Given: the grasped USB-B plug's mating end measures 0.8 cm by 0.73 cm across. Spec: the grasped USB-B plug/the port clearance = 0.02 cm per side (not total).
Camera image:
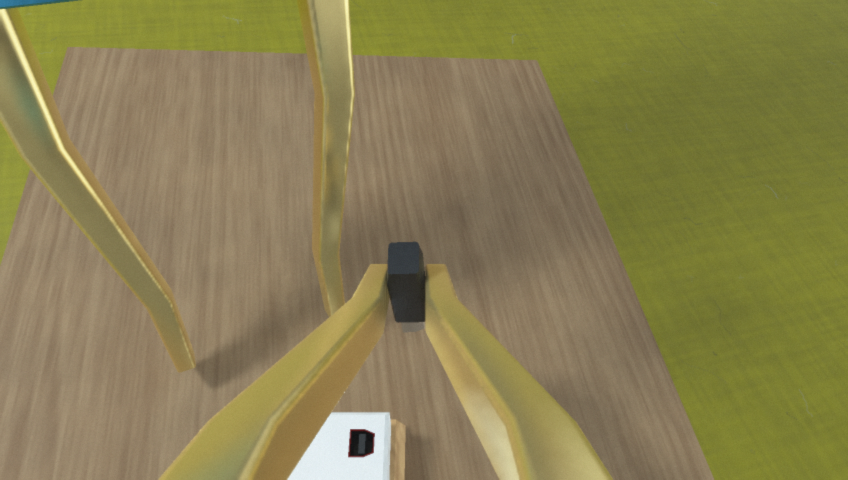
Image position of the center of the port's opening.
(361, 443)
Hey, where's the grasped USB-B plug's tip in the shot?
(413, 321)
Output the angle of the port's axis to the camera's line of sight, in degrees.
16°
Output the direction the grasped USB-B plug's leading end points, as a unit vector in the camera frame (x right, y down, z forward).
[0.06, 0.56, 0.83]
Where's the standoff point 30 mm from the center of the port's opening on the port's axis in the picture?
(352, 415)
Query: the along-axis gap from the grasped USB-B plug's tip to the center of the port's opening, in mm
22.9 mm
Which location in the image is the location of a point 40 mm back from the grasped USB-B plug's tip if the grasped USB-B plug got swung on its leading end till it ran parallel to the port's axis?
(411, 258)
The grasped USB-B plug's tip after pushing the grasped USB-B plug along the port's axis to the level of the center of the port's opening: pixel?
(414, 349)
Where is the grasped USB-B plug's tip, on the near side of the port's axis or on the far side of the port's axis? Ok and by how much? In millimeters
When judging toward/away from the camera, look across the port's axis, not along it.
far side, 30.9 mm
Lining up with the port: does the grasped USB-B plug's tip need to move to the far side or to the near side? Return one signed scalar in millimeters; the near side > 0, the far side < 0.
30.9
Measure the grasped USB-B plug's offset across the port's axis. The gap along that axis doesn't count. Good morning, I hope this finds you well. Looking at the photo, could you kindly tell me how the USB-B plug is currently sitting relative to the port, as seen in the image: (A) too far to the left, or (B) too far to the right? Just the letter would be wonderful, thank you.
B
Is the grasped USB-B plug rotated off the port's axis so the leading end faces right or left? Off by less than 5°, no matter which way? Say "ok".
ok
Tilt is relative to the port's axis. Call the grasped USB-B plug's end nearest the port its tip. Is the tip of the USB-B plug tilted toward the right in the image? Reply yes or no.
yes
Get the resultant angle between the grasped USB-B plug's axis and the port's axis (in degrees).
3°
